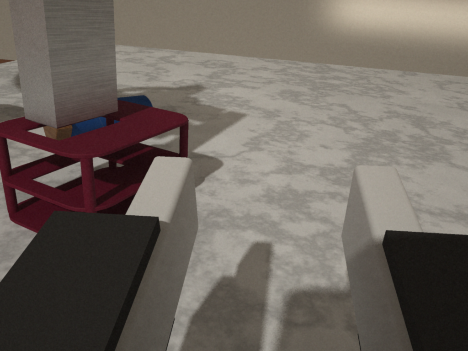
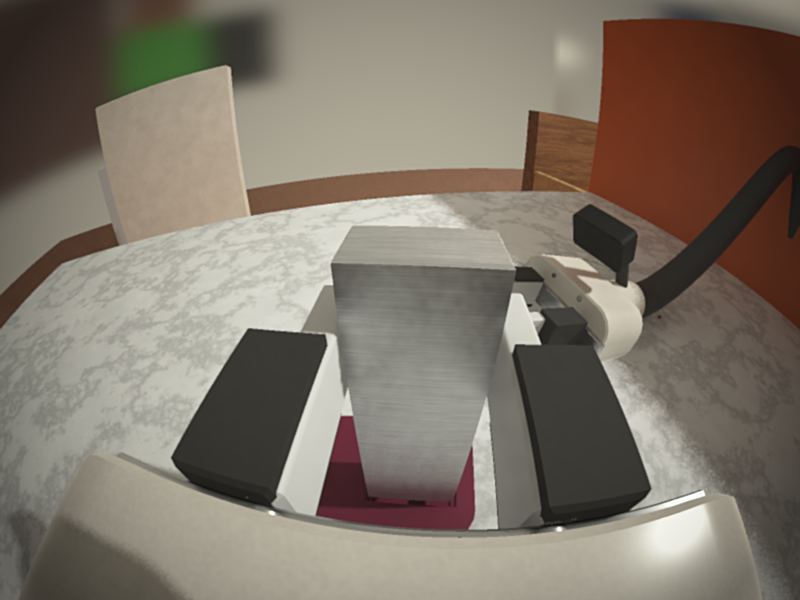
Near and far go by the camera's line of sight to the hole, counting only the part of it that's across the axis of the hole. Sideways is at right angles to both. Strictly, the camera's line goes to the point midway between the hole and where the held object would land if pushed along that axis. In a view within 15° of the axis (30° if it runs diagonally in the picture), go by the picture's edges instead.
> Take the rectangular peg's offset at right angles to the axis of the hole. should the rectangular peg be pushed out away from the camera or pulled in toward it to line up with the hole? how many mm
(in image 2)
pushed out away from the camera, 1 mm
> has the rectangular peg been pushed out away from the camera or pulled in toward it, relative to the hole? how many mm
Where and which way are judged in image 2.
pulled in toward the camera, 1 mm
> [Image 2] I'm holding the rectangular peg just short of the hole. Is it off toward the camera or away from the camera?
It's off toward the camera.
